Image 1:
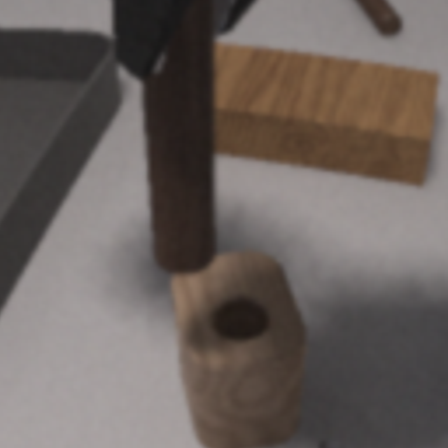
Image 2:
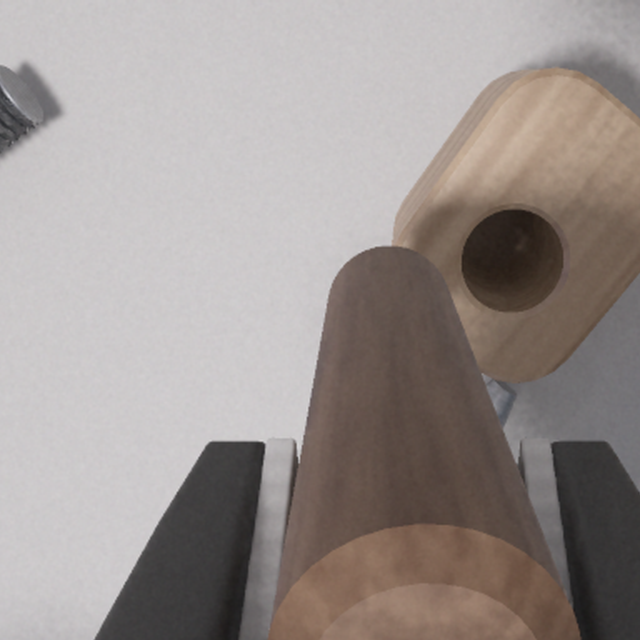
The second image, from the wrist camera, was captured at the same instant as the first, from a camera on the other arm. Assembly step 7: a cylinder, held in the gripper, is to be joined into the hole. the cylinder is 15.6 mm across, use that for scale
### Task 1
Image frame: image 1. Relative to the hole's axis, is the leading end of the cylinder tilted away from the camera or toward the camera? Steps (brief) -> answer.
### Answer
If it were straight, the cylinder would be seen about 47° from end-on
It's seen about 49° from end-on
Its rear end leans 49 - 47 = 2° away from the camera, so its leading end points toward the camera
=> toward
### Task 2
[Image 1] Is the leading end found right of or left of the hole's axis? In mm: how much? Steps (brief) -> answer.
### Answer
Leading end at (184, 259), hole at (240, 317)
Gap along the axis ≈ 36.5 mm
Pushed straight in, it lands at (192, 354)
Its miss has a component of 49.2 px left
Scale that way ≈ 3.5 px/mm
Offset = 49.2 / 3.5 = 14.1 mm
=> 14.1 mm left
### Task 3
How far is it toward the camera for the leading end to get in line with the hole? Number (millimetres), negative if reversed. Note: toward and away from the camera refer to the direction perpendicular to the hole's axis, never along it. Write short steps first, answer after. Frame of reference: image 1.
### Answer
Leading end at (184, 259), hole at (240, 317)
Gap along the axis ≈ 36.5 mm
Pushed straight in, it lands at (192, 354)
Its miss has a component of 35.1 px toward the camera
Scale that way ≈ 2.61 px/mm
Offset = 35.1 / 2.61 = 13.4 mm
=> -13.4
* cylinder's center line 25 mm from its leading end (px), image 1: (181, 177)
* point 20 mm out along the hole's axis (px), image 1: (239, 267)
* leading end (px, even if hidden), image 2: (388, 305)
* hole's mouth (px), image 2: (513, 263)
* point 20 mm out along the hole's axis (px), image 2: (526, 287)
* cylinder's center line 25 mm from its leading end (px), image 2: (393, 356)
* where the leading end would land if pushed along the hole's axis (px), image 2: (393, 256)
